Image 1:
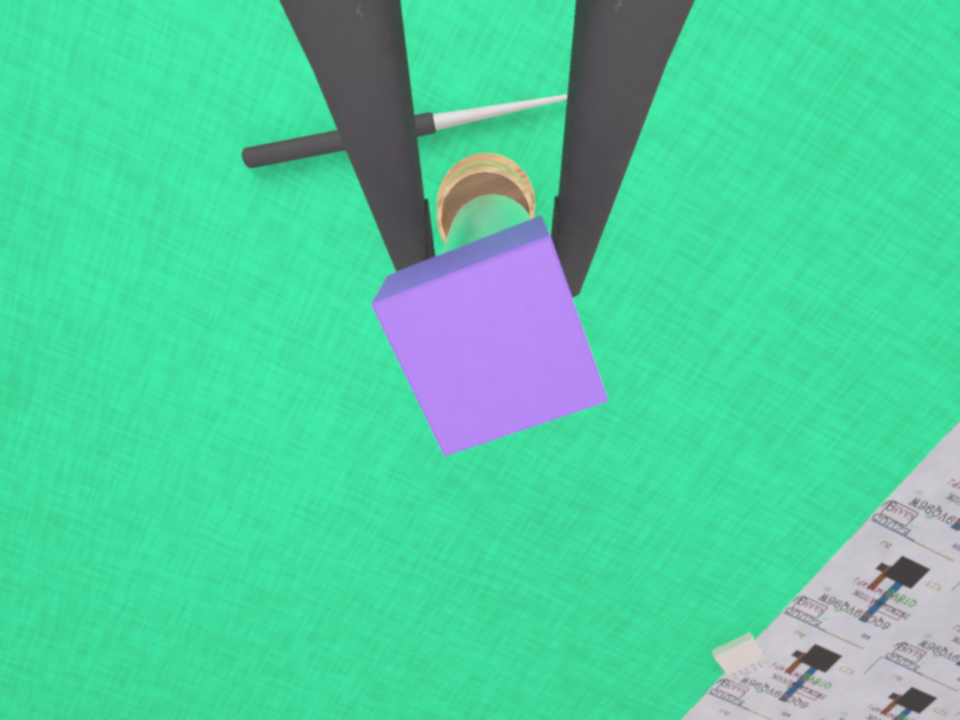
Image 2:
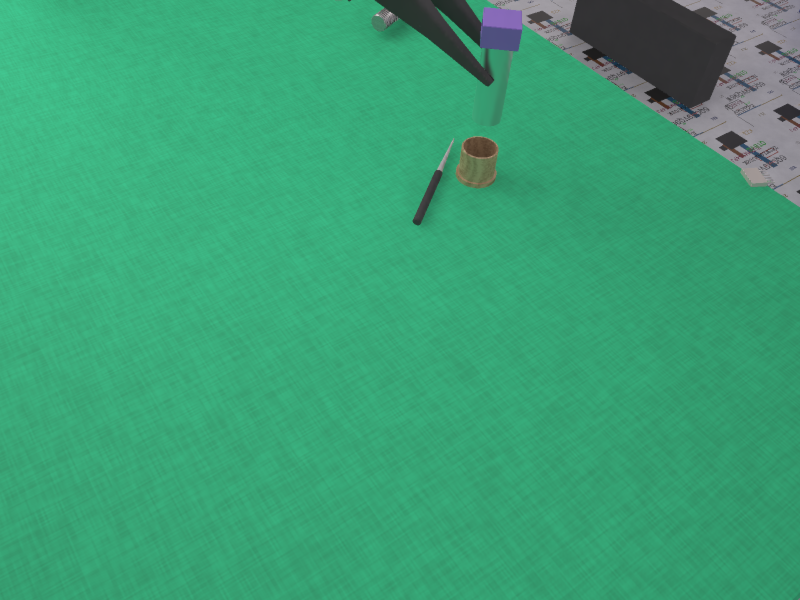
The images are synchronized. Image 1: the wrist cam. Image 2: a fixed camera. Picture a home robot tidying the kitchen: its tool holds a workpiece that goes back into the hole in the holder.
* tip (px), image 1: (492, 238)
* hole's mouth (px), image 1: (485, 218)
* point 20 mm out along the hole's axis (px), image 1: (485, 229)
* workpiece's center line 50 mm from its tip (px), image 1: (492, 285)
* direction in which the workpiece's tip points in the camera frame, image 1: [0.02, -0.39, 0.92]
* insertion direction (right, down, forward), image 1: [0.01, -0.39, 0.92]
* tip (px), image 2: (486, 117)
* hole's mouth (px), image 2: (480, 147)
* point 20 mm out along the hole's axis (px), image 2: (483, 128)
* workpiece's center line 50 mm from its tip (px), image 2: (495, 65)
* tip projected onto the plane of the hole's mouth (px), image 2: (481, 146)
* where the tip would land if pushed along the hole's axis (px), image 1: (491, 219)
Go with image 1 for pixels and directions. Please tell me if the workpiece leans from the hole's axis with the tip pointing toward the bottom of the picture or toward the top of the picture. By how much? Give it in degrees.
0°
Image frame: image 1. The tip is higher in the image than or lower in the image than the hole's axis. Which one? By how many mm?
lower, 0.6 mm
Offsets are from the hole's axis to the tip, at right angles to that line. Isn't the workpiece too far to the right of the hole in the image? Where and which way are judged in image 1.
Yes
